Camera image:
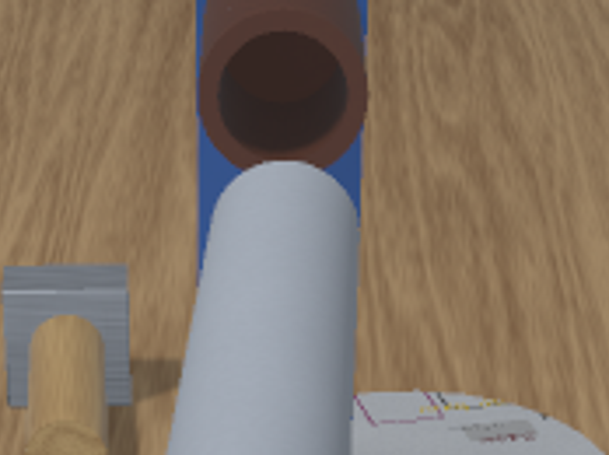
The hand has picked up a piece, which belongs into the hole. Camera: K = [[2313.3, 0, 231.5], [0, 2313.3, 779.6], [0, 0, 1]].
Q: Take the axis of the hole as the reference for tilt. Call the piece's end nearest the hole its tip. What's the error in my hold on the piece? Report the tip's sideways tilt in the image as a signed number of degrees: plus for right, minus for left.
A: 3°
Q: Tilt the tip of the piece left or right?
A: Left
